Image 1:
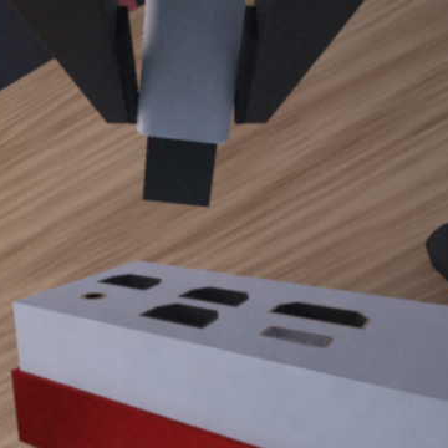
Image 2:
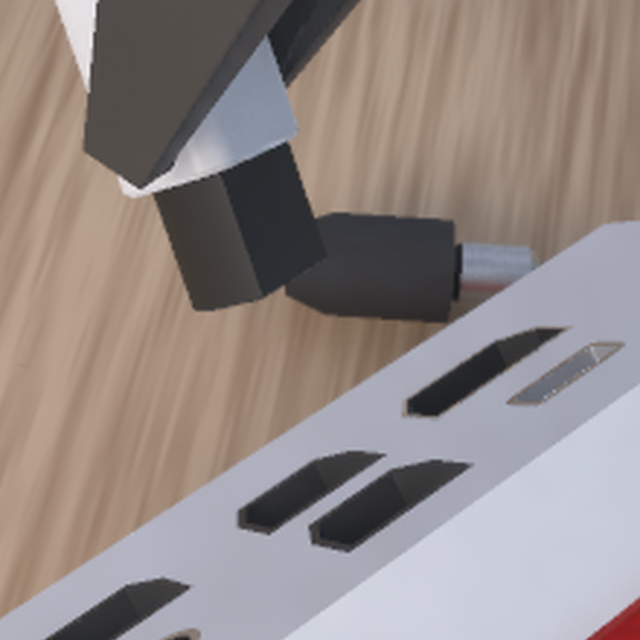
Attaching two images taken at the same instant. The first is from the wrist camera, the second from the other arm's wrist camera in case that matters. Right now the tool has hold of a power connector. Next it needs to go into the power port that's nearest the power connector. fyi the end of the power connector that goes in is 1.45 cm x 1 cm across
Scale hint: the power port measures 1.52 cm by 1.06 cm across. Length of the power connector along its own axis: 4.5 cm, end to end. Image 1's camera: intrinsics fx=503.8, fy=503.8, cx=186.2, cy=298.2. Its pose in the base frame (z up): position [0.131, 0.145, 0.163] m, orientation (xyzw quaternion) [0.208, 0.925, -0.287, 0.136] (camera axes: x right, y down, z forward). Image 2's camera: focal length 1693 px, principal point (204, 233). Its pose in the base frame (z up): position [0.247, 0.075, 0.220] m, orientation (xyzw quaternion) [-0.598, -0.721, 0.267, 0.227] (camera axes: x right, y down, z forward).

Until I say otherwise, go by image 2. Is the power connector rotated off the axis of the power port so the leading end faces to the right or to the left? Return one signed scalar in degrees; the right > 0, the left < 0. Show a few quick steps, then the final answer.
Leading end at (257, 288)
10 mm back along its center line: (225, 197)
If it were straight, that would be at (215, 202)
The difference has a component of 11.5 px to the right
At about 9.73 px/mm, that's 11.5 / 9.73 = 1.2 mm
Its rear end leans asin(1.2 / 10) = 7° that way, so its leading end points to the left
So: -7

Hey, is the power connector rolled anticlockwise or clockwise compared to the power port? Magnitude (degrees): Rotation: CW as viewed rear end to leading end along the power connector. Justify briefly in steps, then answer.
Across its leading end, its midline runs from (218, 297) to (297, 278)
Matched to the power port, that would run from (236, 289) to (280, 287)
So it's rolled about 31° anticlockwise
So: 31 degrees anticlockwise

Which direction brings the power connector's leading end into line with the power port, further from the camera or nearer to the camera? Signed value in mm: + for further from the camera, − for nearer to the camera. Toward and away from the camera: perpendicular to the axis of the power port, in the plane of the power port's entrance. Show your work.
Image 2: leading end at (257, 288), power port at (380, 502)
Image 1: leading end at (176, 199), power port at (183, 314)
Let g be the gap along the axis, d the offset away from image 2's camera, and s the offset to the right in image 2
s ≈ -1.8 mm
In image 2 it looks 25.1 mm out along the axis: 0.94 g + 0.33 d = 25.1
In image 1 it looks -1.5 mm across the axis (right is positive): 0.84 d + 0.55 s = -1.5
Solving: g = 26.9 mm, d = -0.6 mm
So: 0.6

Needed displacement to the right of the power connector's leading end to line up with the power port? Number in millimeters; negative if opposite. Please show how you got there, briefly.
Leading end at (257, 288), power port at (380, 502)
Gap along the axis ≈ 26.8 mm
Pushed straight in, it lands at (366, 511)
Its miss has a component of 16.7 px to the left
Scale that way ≈ 9.43 px/mm
Offset = 16.7 / 9.43 = 1.8 mm
So: 1.8
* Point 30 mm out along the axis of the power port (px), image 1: (183, 185)
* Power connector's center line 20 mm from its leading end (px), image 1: (186, 104)
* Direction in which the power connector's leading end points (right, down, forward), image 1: [-0.11, 0.92, 0.37]
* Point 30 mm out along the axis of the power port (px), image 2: (259, 252)
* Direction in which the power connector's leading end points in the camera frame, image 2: [0.33, 0.94, 0.10]
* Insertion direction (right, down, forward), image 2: [0.44, 0.89, 0.15]
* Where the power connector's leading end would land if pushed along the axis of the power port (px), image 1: (177, 312)
